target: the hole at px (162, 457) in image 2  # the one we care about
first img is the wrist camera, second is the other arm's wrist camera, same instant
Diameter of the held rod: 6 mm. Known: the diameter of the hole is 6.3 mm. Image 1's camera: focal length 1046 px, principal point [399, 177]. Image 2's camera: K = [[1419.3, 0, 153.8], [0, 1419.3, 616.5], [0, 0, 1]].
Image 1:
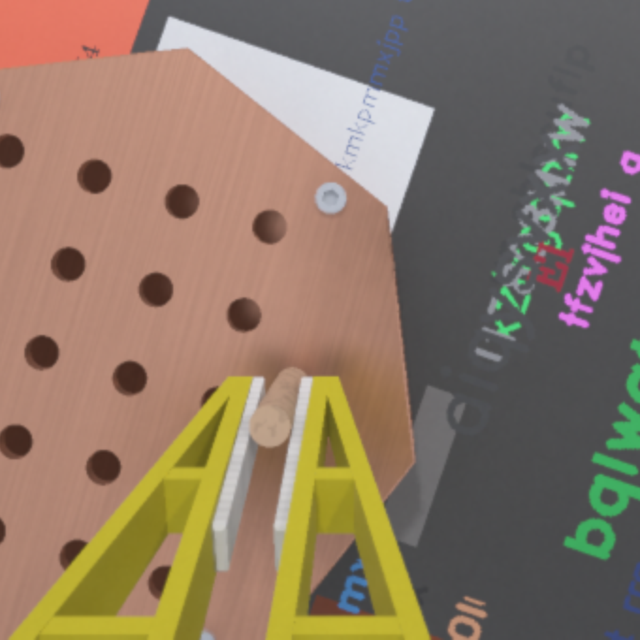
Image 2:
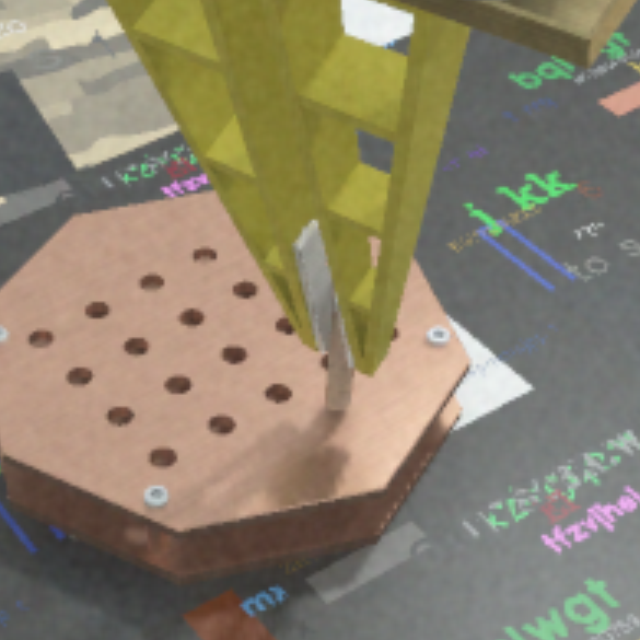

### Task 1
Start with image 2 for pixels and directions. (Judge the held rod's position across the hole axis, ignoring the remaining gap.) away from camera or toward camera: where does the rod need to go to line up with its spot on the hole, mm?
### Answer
toward camera, 16.7 mm
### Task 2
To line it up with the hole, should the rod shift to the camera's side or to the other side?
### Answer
the camera's side
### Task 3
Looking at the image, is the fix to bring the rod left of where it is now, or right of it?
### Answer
The fix is to bring it left.
